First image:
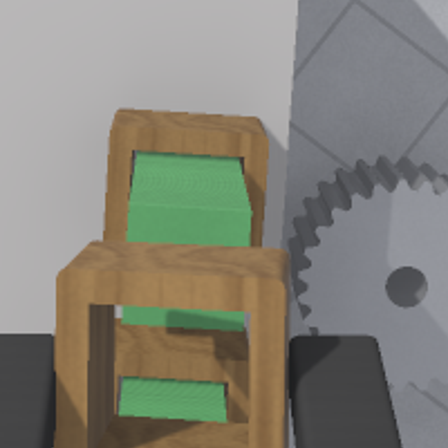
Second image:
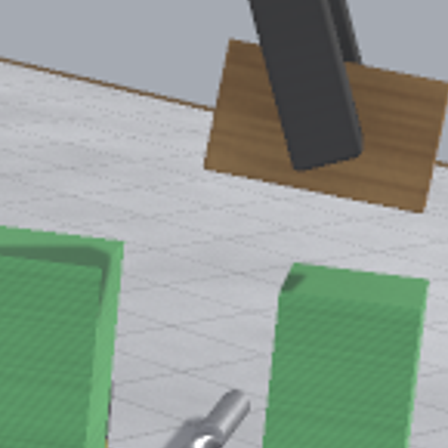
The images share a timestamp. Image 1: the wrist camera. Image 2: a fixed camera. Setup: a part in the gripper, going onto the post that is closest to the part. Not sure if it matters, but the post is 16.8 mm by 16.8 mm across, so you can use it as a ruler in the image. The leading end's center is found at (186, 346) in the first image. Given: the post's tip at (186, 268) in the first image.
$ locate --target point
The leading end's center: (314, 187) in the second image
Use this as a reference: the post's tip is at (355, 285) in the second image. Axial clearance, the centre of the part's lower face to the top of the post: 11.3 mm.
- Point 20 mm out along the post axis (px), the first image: (187, 325)
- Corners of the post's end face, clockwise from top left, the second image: (293, 262), (429, 279), (421, 309), (279, 290)
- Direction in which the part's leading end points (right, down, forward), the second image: [-0.20, 0.97, 0.11]
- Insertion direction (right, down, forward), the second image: [-0.09, 0.97, 0.24]
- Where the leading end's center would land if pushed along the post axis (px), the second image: (303, 279)
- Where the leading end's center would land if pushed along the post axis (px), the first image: (185, 312)
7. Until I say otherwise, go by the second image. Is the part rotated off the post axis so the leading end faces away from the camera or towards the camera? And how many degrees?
8.4° towards
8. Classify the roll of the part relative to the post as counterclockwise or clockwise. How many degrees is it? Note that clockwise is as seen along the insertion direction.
3.4° counterclockwise
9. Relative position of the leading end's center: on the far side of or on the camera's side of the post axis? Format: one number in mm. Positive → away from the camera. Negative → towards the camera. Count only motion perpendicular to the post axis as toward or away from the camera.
+0.1
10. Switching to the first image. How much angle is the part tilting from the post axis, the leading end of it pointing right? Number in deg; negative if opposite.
+8.2
